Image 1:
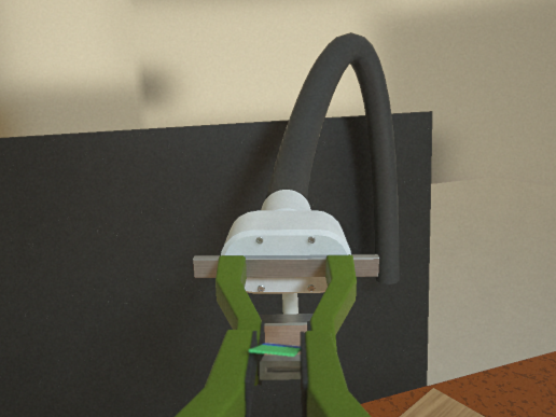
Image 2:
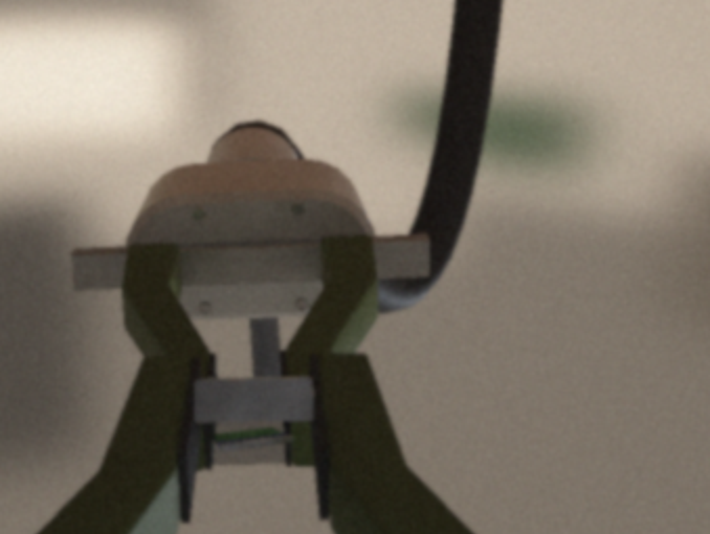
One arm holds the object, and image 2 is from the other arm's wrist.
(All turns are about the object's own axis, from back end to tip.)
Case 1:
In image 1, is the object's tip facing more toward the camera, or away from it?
away
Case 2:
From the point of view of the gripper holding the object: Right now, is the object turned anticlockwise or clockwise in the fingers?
clockwise
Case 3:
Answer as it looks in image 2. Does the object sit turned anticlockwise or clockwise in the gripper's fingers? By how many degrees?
4° anticlockwise
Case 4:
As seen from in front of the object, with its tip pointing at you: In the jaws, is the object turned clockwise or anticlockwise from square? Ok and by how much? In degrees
4° anticlockwise
